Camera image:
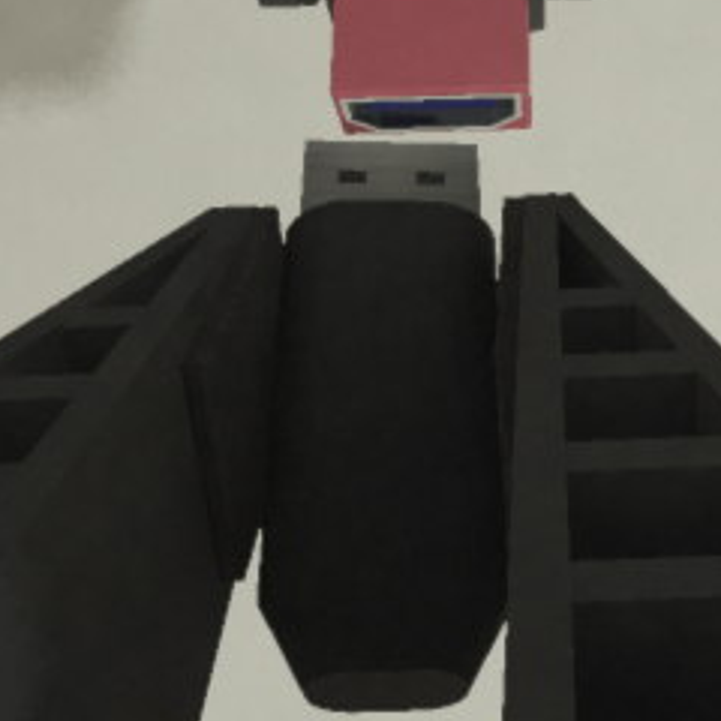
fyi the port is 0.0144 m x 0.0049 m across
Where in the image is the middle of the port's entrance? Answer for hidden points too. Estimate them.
(433, 113)
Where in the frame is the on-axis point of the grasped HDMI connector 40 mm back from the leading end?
(388, 608)
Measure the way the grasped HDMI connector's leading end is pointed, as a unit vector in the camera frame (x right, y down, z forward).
[-0.07, -0.76, 0.65]
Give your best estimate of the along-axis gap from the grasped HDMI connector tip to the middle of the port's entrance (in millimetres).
6.3 mm
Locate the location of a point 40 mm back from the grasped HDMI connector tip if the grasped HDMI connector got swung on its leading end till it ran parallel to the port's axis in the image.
(376, 660)
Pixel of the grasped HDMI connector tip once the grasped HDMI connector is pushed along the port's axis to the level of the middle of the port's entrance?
(393, 93)
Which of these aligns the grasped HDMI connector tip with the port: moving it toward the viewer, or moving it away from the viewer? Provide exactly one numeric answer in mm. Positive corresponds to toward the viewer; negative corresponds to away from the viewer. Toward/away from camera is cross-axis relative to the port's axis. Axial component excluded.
-3.1
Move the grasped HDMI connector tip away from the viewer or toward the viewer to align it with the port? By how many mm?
Away, 3.1 mm
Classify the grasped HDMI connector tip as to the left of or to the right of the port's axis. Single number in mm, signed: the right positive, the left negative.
-3.4
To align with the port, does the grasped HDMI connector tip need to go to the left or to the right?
Right
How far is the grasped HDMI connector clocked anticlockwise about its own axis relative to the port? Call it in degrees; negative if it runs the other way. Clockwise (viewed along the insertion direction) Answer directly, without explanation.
-8
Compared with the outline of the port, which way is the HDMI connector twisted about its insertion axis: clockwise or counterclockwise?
It's twisted clockwise.
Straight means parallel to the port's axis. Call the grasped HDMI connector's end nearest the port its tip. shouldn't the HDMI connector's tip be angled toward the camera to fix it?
yes
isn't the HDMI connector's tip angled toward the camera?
no
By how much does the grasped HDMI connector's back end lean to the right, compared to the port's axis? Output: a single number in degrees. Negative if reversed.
1
